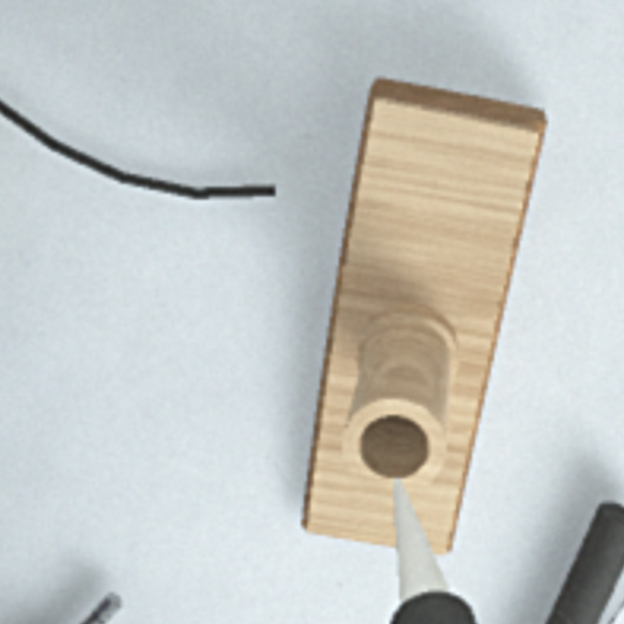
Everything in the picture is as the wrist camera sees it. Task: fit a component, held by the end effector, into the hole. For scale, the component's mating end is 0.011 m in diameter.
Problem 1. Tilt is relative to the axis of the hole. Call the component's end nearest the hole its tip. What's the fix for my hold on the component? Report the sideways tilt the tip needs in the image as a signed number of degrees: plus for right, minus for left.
10°
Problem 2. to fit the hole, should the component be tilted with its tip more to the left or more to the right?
right
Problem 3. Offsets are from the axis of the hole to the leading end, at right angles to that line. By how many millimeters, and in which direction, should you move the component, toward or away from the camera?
4 mm toward the camera
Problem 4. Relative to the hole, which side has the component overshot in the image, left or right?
Right
